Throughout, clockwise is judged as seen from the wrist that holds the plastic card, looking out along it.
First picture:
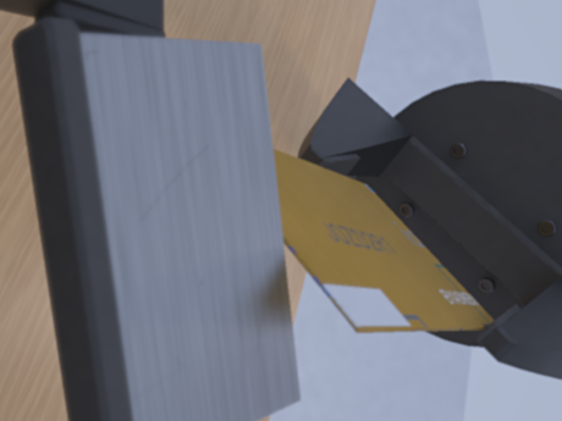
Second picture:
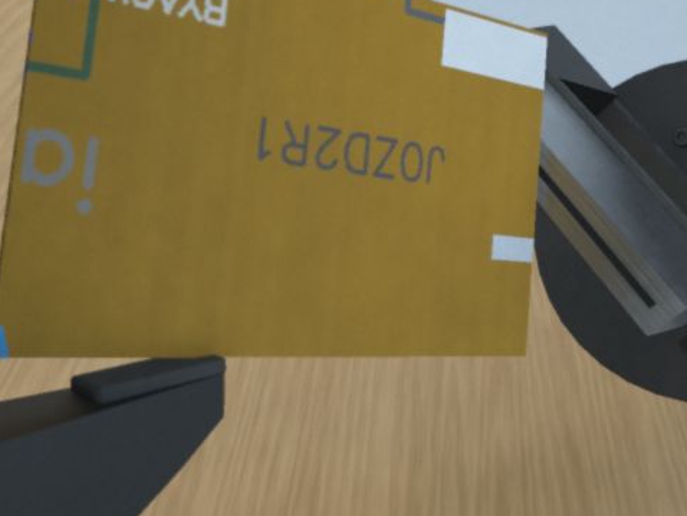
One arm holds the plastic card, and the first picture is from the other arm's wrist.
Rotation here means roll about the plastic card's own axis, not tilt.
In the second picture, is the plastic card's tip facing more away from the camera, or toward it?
away
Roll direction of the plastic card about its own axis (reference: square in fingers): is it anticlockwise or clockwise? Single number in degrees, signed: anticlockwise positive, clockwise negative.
2
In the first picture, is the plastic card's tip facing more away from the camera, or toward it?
toward
